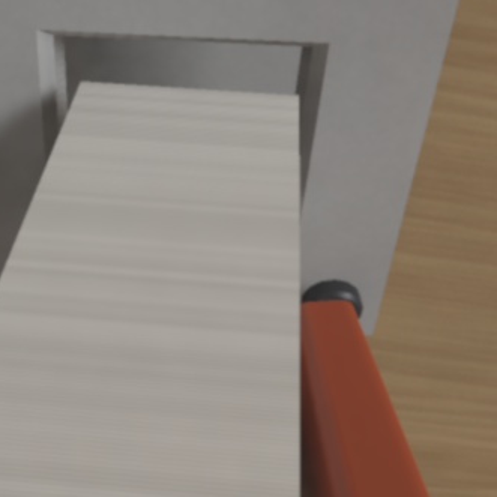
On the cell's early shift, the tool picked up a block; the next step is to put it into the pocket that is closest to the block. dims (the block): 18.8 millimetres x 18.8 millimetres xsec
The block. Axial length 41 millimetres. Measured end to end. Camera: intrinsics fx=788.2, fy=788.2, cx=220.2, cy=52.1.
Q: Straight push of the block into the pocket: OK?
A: Not yet. Tilt the block's back end 6° to the right, pivoting on its leading end. Twist it 3° clockwise, as seen from its back end. Then slide it straight in.
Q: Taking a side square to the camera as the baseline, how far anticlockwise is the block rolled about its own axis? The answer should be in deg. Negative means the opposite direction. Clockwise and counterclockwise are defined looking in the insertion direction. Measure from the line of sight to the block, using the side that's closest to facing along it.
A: +8
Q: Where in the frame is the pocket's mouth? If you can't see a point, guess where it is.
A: (178, 150)
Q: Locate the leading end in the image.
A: (190, 167)
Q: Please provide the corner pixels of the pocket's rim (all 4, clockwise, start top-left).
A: (50, 42), (314, 53), (285, 241), (61, 234)
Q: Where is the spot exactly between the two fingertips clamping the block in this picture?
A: (133, 378)
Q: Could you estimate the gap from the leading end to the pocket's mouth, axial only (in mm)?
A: 1.1
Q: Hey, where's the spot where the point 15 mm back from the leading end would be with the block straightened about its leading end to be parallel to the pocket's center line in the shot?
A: (187, 295)
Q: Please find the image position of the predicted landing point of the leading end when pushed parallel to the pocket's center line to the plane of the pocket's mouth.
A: (190, 159)
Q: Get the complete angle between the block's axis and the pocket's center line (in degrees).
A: 6
